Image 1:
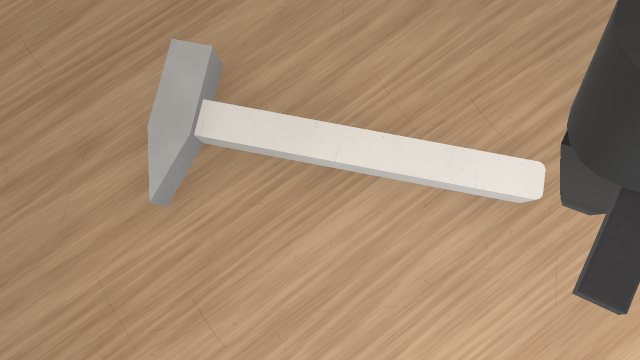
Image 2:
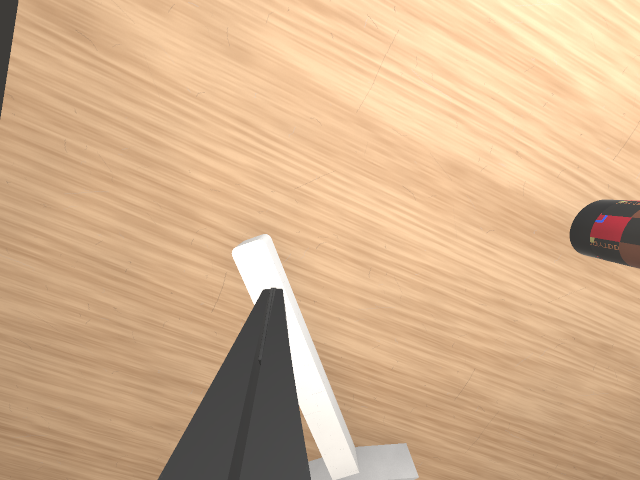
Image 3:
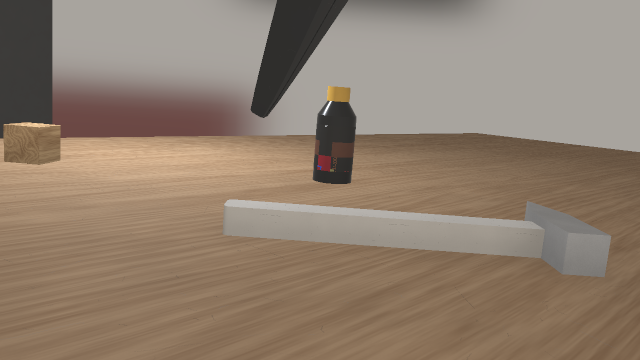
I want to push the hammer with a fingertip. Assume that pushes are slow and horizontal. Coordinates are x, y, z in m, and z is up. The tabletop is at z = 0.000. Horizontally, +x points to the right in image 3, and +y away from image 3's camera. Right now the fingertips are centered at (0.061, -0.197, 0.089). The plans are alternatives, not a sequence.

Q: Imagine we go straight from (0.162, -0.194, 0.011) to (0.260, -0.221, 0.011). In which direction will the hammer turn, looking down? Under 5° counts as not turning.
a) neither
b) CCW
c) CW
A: b

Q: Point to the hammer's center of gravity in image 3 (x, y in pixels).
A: (536, 236)

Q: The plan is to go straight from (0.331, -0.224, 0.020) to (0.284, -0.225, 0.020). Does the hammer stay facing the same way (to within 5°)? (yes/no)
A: yes

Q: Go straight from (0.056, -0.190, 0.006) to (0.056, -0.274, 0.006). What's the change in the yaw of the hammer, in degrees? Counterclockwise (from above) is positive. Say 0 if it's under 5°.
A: 19

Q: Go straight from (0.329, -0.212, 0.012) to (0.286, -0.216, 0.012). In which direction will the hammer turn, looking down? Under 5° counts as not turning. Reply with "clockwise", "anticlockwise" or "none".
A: anticlockwise

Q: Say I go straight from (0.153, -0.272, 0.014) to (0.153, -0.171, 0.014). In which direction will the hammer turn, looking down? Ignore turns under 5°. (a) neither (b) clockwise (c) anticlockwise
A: b

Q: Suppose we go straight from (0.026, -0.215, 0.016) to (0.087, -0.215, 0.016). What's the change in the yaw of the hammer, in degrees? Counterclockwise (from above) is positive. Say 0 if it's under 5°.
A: 0

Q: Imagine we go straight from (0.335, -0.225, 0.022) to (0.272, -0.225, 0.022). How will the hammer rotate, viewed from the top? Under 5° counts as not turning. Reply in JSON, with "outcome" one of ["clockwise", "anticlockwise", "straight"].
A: {"outcome": "straight"}
